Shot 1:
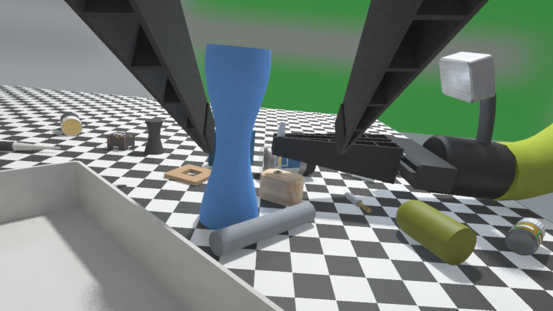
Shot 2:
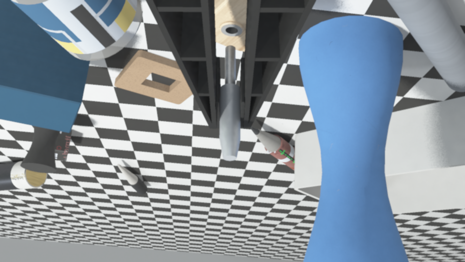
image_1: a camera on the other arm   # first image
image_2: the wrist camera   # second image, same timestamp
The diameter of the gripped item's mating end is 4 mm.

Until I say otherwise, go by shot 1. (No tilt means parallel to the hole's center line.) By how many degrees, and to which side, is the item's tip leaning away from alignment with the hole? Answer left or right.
4 degrees, left

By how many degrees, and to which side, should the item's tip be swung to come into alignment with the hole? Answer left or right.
4 degrees, right

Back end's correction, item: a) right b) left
b

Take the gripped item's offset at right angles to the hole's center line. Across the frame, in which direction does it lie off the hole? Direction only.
left

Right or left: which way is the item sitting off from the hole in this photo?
left

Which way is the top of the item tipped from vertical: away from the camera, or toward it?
toward
